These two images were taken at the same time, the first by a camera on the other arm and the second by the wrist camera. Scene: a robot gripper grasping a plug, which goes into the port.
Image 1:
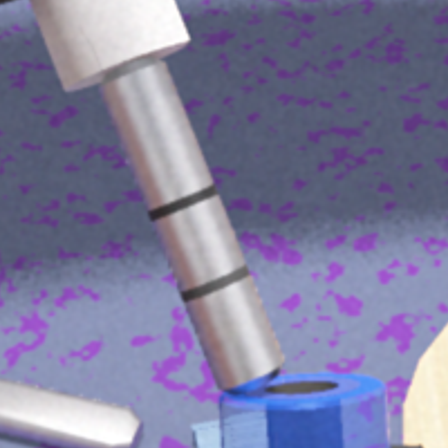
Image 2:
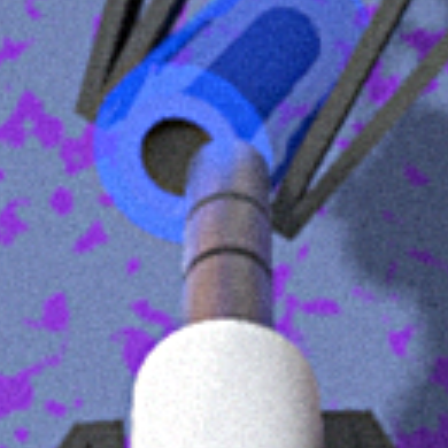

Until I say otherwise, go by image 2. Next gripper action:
Tilt the plug's tail end 17° left and 7° up in the image, pivoting on its tip. Shift the plug 4 mm left. Then slide it straight in.

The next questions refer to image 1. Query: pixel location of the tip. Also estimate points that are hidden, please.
(255, 384)

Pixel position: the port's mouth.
(302, 387)

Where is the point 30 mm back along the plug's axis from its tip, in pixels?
(127, 66)

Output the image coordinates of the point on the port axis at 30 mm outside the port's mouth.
(280, 48)

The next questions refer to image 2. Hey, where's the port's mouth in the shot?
(179, 156)

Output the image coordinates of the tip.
(228, 169)

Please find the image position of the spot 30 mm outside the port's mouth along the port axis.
(30, 319)

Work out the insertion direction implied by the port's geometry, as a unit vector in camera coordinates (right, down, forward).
[0.31, -0.19, 0.93]

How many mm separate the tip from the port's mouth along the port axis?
1 mm

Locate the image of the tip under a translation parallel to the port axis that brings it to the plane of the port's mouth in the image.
(232, 166)

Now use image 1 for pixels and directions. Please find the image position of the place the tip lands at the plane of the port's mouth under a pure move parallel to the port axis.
(256, 393)
